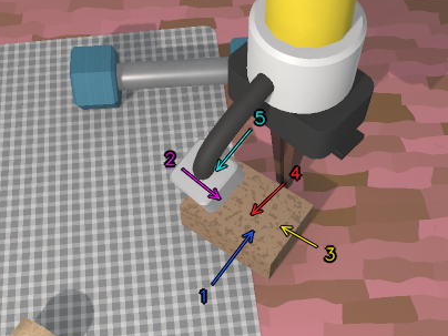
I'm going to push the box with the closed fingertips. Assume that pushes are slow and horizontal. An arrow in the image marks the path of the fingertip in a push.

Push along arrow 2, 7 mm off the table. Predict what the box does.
It slides along with almost no turn.
